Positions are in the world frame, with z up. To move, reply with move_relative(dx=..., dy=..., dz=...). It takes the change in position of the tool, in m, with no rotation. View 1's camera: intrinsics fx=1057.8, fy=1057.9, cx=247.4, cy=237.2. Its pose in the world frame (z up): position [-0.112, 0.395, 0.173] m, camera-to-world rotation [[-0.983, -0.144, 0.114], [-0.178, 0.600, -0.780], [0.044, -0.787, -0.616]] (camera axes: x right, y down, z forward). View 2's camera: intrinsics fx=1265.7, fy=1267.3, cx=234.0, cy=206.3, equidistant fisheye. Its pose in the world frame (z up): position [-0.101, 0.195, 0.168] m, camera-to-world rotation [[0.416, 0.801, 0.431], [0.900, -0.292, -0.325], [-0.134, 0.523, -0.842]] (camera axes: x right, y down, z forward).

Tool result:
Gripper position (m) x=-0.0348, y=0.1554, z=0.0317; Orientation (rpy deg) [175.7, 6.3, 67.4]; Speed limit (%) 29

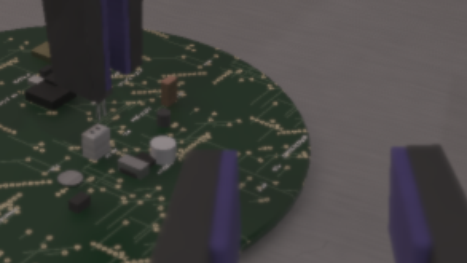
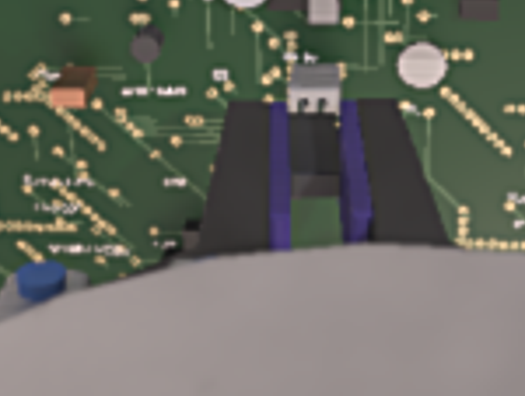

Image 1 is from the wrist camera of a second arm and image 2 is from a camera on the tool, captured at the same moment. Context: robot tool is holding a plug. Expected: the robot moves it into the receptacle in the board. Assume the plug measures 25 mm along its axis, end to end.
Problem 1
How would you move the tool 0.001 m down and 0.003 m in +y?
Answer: move_relative(dx=0.0000, dy=0.0030, dz=-0.0010)

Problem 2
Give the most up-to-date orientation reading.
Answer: [175.7, 6.3, 67.4]

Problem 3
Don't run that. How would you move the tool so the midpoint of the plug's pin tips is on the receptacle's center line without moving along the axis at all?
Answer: move_relative(dx=0.0023, dy=-0.0010, dz=0.0000)
